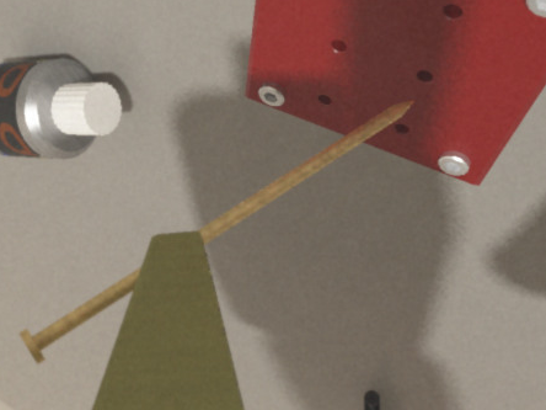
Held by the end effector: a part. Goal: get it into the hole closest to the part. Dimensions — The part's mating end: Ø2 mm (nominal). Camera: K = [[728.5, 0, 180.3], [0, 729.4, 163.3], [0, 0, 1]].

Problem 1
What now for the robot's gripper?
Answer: Swing the part's rear end 29° right and 3° closer to the camera, pivoting on its leading end. Then push it straight in.
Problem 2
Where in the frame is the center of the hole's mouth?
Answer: (424, 77)
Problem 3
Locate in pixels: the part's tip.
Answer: (413, 100)
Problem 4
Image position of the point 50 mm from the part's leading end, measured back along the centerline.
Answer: (114, 293)
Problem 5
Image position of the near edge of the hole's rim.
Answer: (426, 72)
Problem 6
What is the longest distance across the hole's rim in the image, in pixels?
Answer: 16 px
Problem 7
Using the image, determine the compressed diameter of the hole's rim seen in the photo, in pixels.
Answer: 11 px
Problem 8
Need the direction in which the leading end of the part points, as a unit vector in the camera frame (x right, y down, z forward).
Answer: [0.83, -0.50, 0.26]
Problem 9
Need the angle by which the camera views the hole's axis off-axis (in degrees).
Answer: 47°
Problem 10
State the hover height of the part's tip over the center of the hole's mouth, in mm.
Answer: 5.2 mm
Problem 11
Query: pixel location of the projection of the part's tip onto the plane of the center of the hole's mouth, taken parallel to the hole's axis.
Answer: (423, 75)
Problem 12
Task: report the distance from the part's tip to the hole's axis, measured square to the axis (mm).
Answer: 0.4 mm
